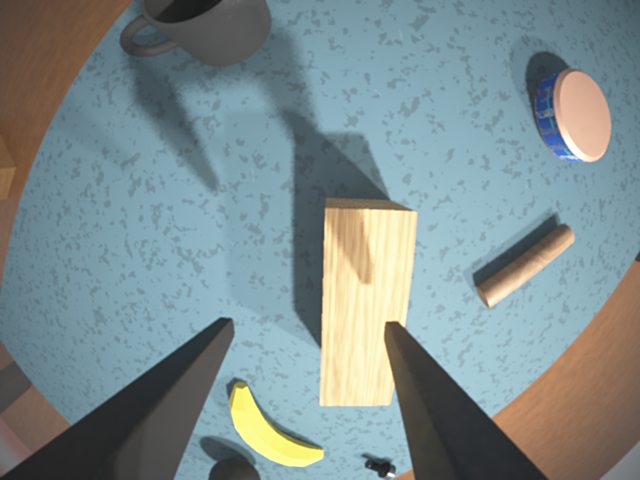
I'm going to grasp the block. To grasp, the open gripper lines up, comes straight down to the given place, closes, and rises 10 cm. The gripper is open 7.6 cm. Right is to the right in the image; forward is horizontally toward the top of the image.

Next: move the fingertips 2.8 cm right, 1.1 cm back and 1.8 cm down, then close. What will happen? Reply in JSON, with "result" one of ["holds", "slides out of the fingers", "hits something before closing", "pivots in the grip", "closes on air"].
{"result": "closes on air"}
